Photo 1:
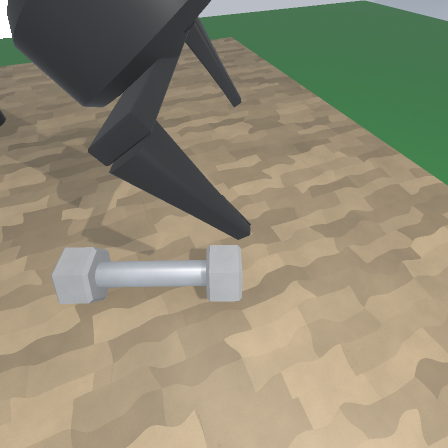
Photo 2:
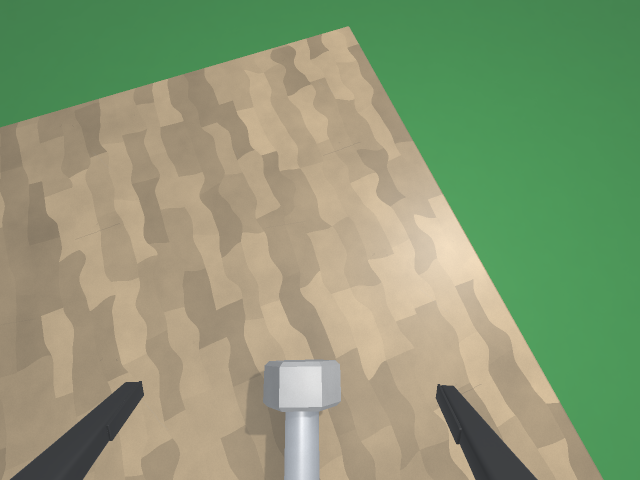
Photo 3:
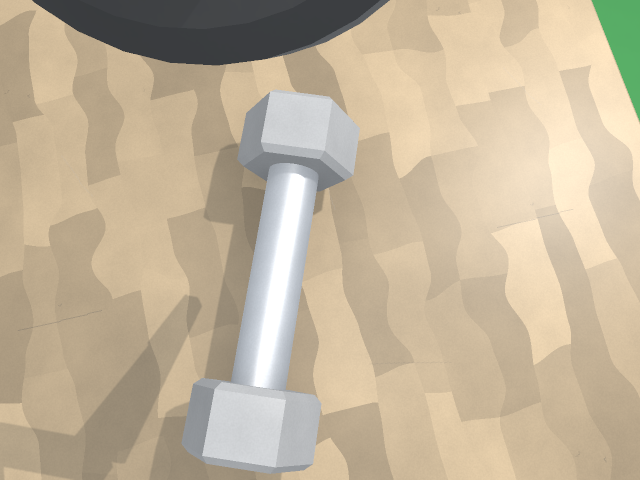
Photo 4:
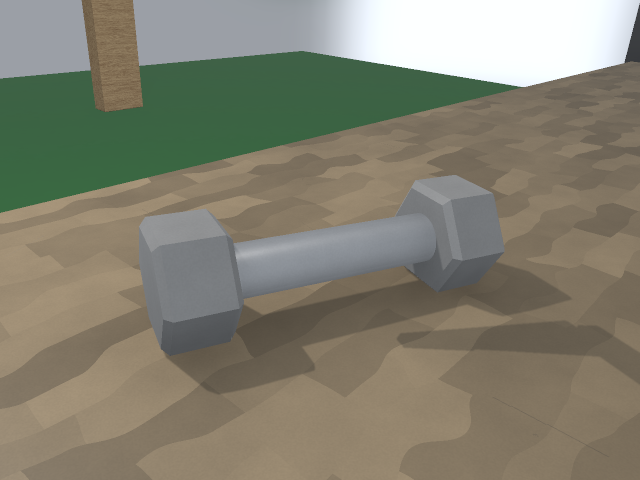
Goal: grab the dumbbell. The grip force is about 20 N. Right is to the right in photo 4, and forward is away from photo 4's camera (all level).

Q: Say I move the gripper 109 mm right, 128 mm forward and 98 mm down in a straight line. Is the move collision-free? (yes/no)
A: yes
